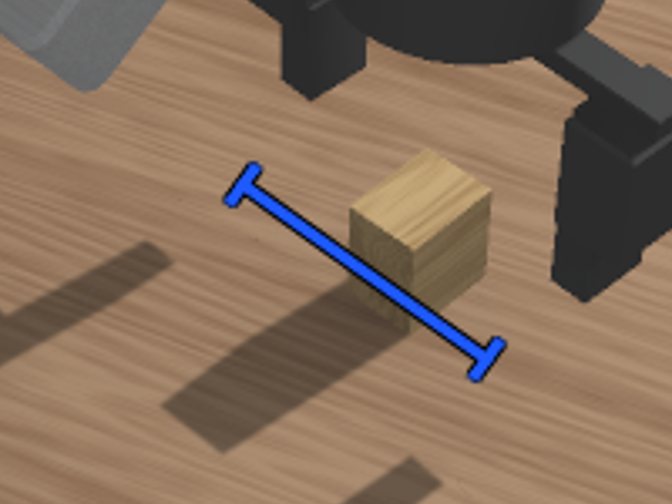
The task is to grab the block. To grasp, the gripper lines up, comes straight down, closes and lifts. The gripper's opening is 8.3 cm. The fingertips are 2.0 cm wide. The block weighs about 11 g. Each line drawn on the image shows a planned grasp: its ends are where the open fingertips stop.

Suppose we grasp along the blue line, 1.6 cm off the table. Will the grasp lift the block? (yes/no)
yes
